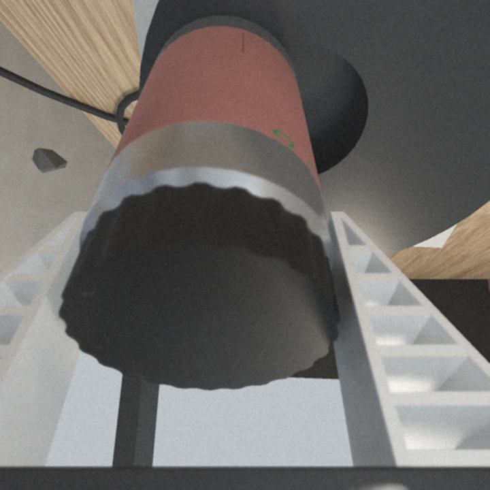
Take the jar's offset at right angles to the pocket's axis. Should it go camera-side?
No.
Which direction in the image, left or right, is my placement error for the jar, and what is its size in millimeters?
Left, 23.1 mm
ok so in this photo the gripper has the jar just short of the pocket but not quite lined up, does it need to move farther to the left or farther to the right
farther to the right
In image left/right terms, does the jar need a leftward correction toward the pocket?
No
